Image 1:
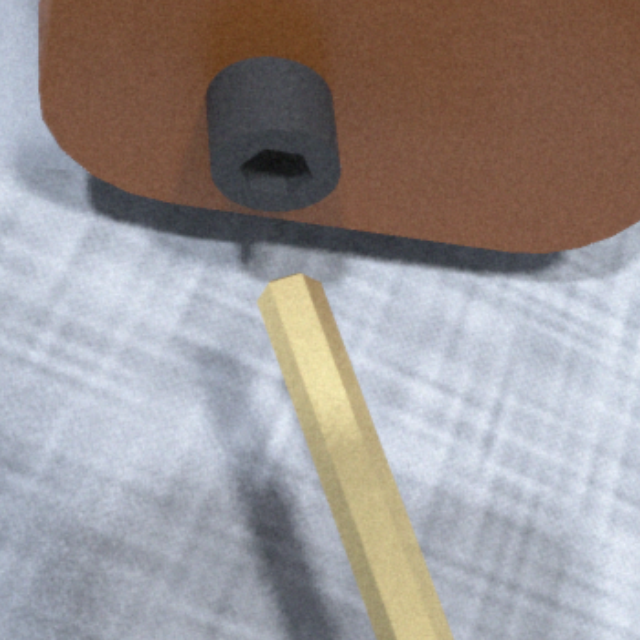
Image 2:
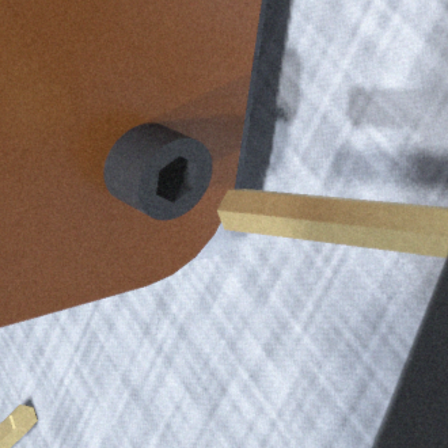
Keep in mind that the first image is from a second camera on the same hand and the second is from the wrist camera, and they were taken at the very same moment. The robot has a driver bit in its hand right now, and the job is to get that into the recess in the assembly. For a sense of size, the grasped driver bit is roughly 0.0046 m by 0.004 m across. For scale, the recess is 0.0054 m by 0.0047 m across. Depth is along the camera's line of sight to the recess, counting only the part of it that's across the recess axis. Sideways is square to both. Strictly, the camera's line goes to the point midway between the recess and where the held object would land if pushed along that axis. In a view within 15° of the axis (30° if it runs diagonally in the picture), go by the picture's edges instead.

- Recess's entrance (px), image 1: (276, 172)
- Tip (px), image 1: (287, 288)
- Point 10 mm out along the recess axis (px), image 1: (286, 287)
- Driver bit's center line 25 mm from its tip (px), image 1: (407, 617)
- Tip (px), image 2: (233, 208)
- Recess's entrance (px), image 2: (176, 179)
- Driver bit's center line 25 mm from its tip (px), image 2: (417, 228)
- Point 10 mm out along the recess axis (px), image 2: (234, 207)
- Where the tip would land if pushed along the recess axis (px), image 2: (175, 179)
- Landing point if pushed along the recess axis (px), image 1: (277, 170)
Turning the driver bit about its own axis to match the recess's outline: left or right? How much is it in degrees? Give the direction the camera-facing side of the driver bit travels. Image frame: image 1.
Right, 22.5°
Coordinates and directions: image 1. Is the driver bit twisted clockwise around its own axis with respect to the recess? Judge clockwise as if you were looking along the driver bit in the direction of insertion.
No
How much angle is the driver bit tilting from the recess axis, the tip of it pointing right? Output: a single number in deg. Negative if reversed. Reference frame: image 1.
-13.1
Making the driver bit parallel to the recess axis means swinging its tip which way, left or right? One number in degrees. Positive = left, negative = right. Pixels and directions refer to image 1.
-13.1
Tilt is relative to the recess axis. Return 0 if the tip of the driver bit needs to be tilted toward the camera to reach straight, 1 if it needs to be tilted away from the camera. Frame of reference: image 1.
1
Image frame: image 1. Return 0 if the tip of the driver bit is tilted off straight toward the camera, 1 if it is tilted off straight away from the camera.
0
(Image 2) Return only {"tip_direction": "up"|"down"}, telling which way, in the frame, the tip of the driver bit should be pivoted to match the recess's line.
{"tip_direction": "up"}
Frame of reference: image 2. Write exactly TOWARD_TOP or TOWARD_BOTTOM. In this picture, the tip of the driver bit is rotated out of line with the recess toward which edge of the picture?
TOWARD_BOTTOM
